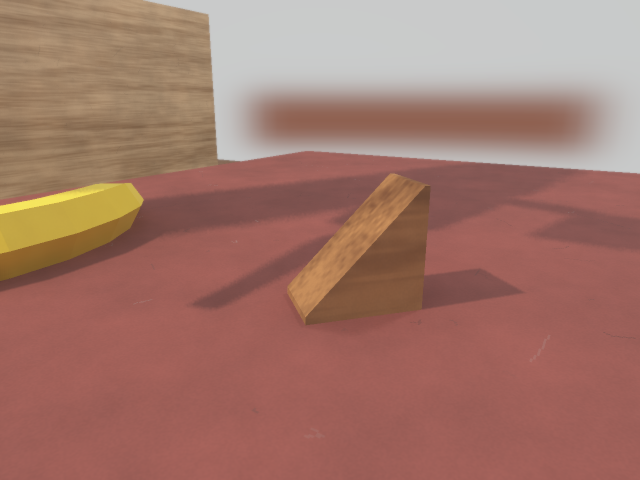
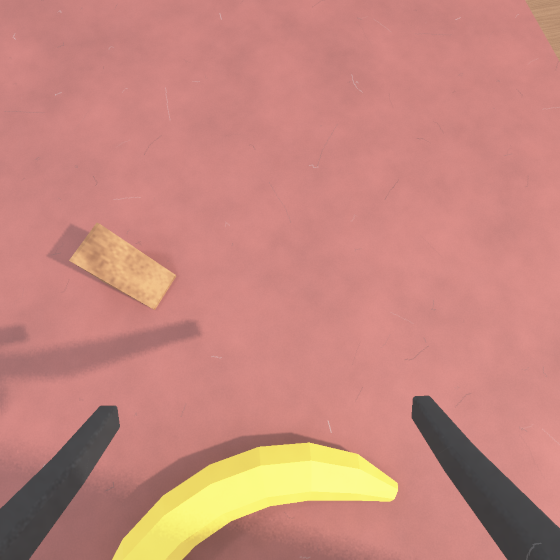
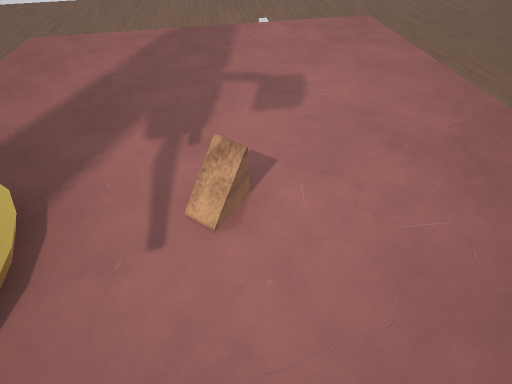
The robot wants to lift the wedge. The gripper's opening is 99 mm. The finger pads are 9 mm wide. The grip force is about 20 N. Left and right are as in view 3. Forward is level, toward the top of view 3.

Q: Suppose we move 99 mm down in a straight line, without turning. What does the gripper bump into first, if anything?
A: Nothing
